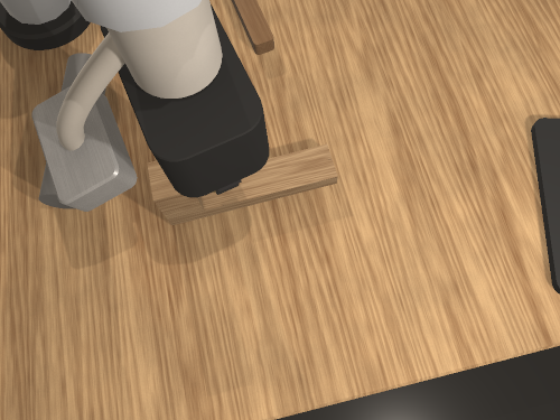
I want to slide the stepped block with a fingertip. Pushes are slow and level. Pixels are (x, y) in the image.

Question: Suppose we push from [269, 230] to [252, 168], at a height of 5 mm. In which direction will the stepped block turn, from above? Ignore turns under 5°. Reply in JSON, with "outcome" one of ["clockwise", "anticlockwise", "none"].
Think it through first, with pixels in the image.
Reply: In the image, it goes mostly up.
The center of mass is at [223, 185]. Projected to the push's height, it's at [226, 191].
The push's line passes right of the center of mass.
Pushing up, right of the center of mass, turns it counterclockwise.
Answer: {"outcome": "anticlockwise"}
